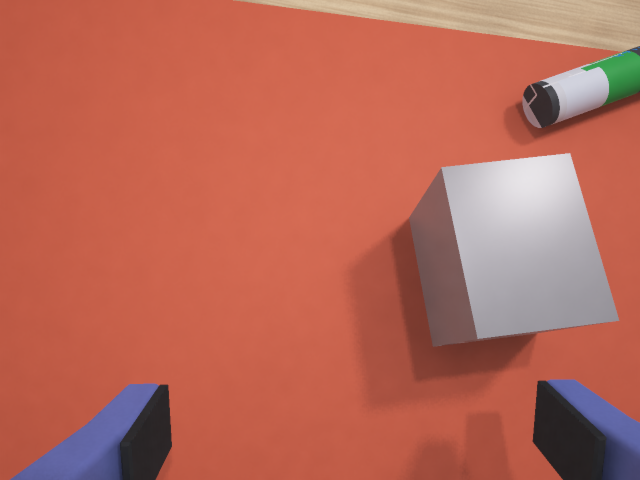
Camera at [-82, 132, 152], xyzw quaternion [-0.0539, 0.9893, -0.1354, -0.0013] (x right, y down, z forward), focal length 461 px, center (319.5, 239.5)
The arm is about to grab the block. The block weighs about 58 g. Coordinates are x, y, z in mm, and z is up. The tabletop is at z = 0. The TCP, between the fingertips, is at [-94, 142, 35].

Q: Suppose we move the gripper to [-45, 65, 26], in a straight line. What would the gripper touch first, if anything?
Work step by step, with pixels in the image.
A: Path of the gripper's tip: [353, 413] to [212, 126]
Height above the table: 35 mm to 26 mm
After 13 mm, a finger hits the block at [506, 332].
Answer: The block
